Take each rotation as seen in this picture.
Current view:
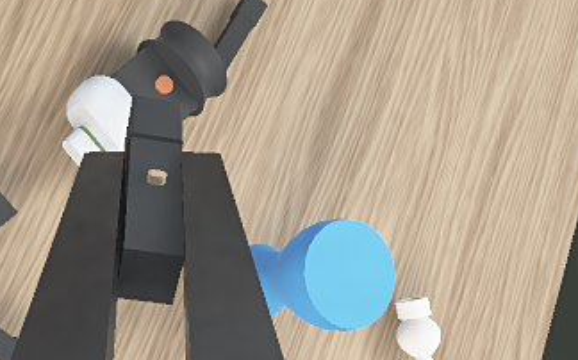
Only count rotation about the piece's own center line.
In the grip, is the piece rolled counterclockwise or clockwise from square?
clockwise
